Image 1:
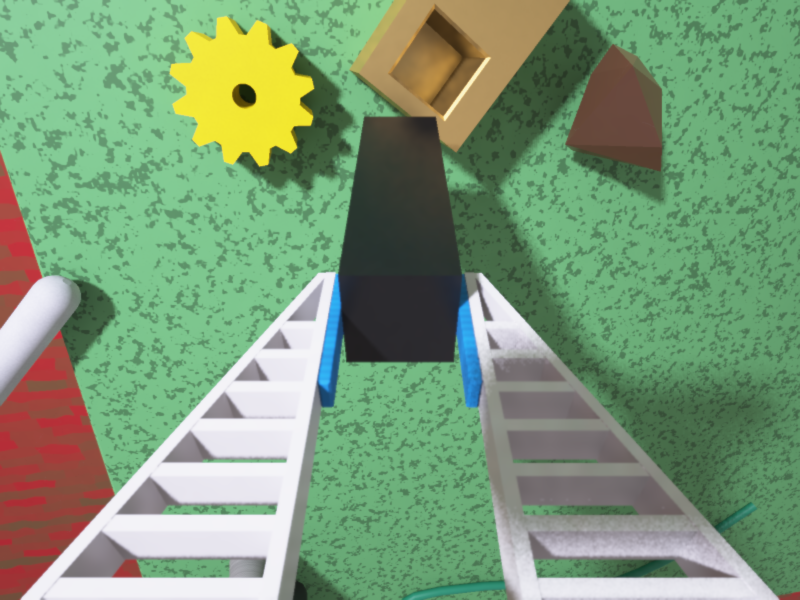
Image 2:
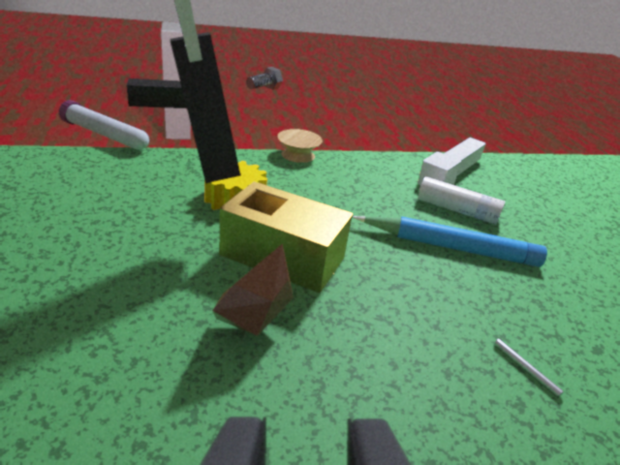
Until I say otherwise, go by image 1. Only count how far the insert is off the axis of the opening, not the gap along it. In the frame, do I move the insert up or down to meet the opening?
up
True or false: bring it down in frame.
False
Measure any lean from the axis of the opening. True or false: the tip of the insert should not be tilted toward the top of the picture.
True
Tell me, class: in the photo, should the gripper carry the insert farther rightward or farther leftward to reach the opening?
It should carry it farther rightward.
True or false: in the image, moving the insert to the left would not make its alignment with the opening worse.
False
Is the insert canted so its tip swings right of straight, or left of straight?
Right
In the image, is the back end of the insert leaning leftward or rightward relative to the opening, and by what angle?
Leftward, 10°
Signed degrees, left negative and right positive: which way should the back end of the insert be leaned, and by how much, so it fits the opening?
+10°
